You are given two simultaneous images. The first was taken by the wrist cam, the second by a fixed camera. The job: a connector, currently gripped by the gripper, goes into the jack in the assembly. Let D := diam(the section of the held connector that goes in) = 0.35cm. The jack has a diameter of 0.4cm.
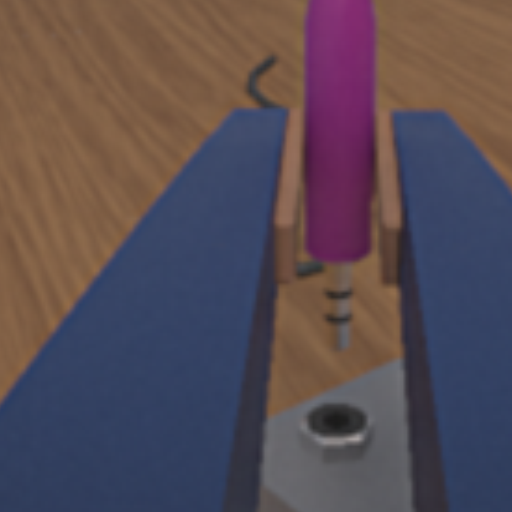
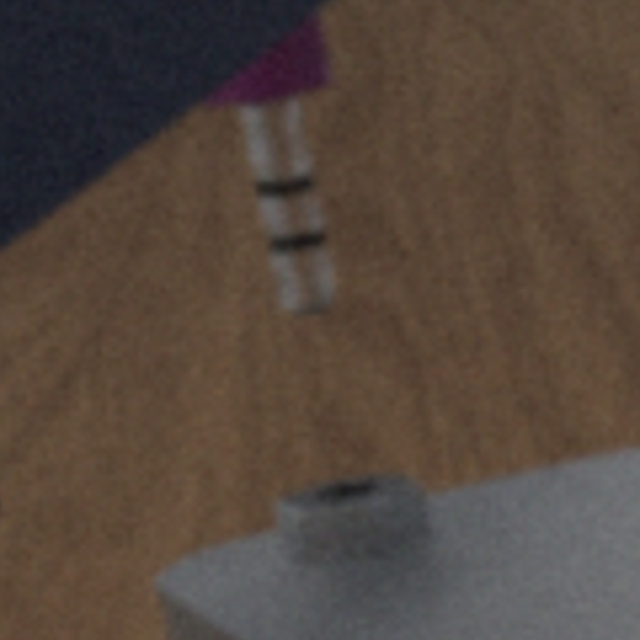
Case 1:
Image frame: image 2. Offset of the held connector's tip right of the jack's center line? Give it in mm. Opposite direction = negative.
0
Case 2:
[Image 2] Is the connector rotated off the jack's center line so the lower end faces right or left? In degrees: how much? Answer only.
0°
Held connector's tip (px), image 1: [337, 345]
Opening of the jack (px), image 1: [336, 420]
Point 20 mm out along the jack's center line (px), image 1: [337, 289]
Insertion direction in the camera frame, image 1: [0.00, 0.94, 0.35]
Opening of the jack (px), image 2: [347, 491]
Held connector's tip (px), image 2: [311, 311]
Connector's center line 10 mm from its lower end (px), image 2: [279, 156]
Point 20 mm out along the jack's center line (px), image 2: [286, 185]
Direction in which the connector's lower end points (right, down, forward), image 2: [0.13, 0.93, 0.35]
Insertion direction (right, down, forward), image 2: [0.13, 0.93, 0.34]
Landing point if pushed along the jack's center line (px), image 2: [347, 491]
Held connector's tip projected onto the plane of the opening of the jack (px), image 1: [336, 421]
